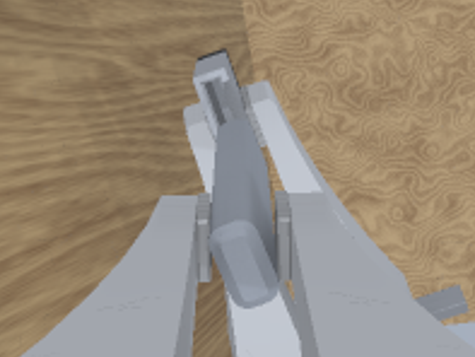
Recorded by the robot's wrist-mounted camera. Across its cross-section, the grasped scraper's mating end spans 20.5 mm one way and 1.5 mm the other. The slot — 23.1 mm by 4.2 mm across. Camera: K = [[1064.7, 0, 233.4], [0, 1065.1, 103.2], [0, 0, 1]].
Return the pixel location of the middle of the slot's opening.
[226, 121]
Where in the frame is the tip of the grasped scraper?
[240, 110]
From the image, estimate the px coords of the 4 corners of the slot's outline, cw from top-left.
[204, 84], [218, 79], [247, 158], [233, 163]
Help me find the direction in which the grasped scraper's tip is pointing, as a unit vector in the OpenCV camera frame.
[0.00, -0.22, 0.98]
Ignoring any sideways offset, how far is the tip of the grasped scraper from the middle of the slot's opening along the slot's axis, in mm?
Can't tell exactly from nearly end-on: probably 0 to 25 mm. A side view would settle it.
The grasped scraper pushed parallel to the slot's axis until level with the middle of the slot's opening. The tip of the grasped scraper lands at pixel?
[240, 109]
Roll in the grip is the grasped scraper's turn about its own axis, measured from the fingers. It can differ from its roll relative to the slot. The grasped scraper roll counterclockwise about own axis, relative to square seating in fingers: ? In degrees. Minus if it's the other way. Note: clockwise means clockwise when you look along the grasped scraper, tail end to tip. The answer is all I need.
21
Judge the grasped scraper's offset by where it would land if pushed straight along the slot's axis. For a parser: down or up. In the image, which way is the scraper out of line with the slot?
up
